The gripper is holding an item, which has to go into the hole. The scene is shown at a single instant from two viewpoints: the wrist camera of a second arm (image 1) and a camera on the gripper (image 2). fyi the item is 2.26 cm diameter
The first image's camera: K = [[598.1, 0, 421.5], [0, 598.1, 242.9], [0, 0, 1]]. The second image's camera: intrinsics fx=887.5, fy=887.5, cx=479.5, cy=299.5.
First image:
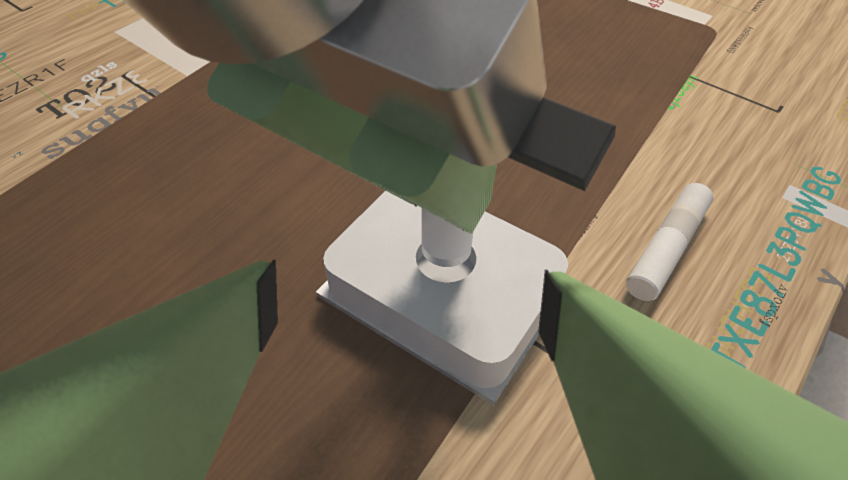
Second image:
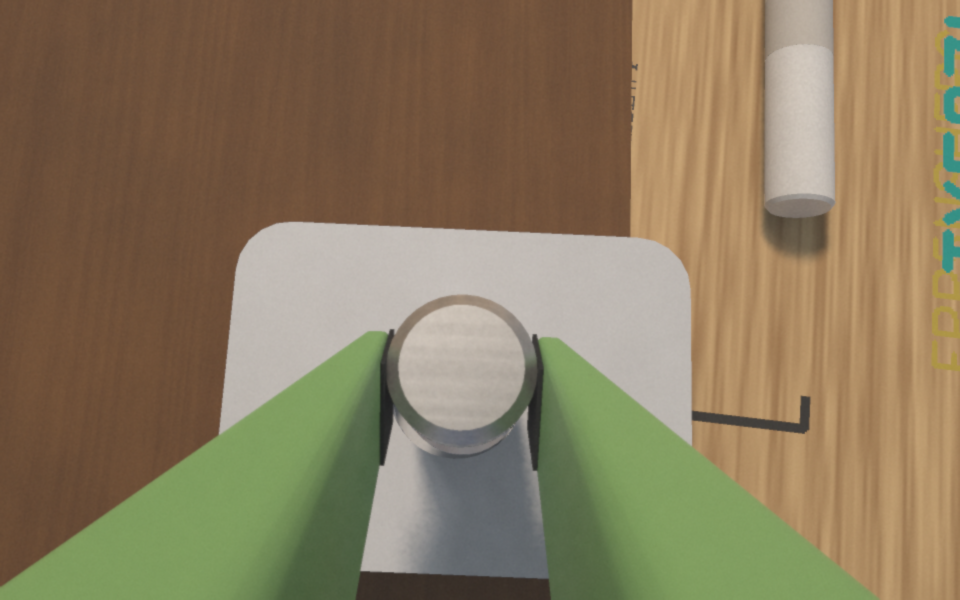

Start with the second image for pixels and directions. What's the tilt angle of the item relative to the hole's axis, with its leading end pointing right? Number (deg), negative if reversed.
0
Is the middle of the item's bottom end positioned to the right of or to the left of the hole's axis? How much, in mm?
Right, 1.2 mm
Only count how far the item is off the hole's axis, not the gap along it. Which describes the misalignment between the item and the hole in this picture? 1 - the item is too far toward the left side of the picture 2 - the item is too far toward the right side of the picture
2
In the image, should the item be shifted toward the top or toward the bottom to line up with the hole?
Toward the top
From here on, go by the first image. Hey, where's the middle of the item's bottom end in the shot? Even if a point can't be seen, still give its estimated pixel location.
(446, 249)
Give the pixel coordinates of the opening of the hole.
(446, 257)
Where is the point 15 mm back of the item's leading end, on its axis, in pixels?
(447, 228)
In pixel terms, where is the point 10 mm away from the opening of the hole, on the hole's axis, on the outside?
(446, 244)
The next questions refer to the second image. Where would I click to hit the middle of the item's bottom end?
(462, 398)
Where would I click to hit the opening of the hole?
(456, 390)
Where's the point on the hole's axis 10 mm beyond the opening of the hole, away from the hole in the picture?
(456, 385)
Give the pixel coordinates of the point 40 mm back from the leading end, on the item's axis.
(461, 374)
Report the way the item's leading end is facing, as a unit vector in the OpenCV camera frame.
[-0.02, 0.20, 0.98]
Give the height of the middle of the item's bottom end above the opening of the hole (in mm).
9.3 mm
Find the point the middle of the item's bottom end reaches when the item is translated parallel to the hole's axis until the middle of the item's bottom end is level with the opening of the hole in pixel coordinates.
(462, 402)
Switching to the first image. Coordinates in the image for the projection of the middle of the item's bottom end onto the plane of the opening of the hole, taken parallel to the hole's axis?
(445, 262)
